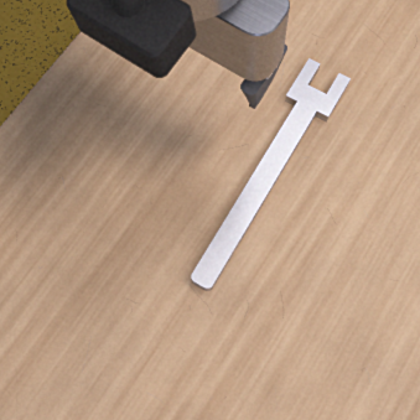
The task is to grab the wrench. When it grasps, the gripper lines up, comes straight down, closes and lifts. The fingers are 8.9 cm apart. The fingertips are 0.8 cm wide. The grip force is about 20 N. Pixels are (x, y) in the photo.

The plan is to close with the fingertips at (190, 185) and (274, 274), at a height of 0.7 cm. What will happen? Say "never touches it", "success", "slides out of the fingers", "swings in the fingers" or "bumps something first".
swings in the fingers
